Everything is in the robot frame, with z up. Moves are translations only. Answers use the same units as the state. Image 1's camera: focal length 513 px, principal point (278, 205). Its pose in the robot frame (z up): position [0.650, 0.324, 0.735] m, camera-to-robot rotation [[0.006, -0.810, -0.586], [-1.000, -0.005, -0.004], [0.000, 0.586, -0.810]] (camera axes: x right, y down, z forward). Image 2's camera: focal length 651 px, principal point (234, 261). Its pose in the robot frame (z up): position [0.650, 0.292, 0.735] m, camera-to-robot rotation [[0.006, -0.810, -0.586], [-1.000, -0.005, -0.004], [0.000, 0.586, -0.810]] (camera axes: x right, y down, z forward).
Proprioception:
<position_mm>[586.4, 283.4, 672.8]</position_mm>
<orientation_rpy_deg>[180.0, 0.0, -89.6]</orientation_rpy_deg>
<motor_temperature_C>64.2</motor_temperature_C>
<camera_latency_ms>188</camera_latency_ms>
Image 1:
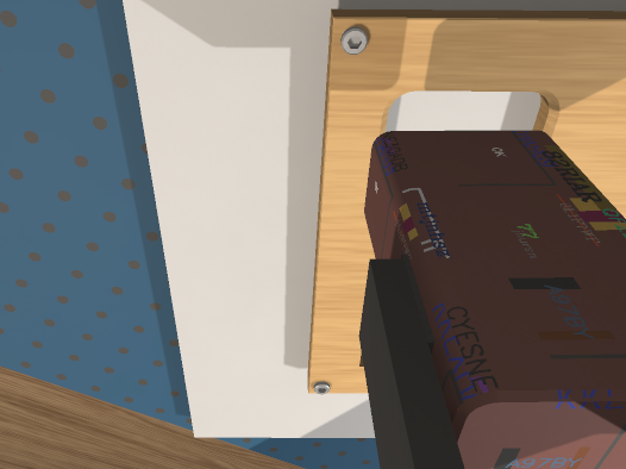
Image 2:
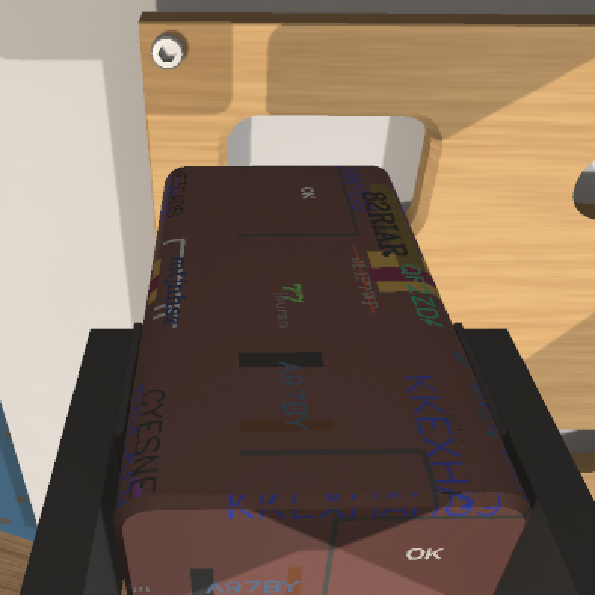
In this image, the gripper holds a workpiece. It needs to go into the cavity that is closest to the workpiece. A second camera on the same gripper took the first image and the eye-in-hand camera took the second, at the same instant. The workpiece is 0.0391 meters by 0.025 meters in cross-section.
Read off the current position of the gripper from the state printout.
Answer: [586.4, 283.4, 672.8]
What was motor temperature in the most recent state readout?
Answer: 64.2 C
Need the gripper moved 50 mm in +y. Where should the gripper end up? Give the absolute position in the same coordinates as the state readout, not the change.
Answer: [586.4, 333.4, 672.8]
